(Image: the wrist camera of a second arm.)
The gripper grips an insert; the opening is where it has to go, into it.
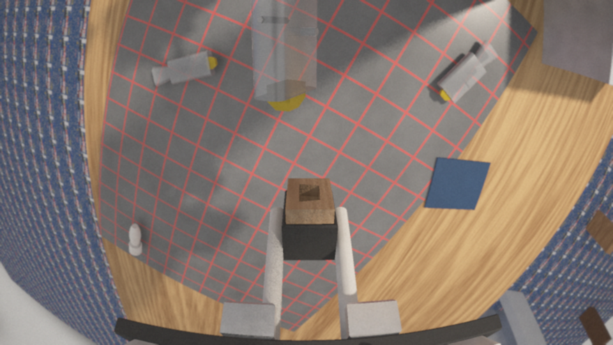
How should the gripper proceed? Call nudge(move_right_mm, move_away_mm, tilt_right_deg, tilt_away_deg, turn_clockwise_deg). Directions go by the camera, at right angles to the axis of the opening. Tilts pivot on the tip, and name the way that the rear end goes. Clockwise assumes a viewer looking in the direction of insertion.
nudge(7.2, 1.5, 0, 0, -29)

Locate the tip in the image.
(288, 108)

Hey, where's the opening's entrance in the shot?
(309, 192)

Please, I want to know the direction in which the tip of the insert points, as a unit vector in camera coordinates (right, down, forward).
[0.00, 0.87, 0.49]

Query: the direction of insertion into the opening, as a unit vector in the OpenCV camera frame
[0.00, 0.87, 0.49]

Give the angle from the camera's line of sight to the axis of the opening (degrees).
57°

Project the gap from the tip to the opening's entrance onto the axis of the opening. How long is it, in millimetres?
32 mm

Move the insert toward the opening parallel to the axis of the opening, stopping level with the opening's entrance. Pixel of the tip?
(289, 194)
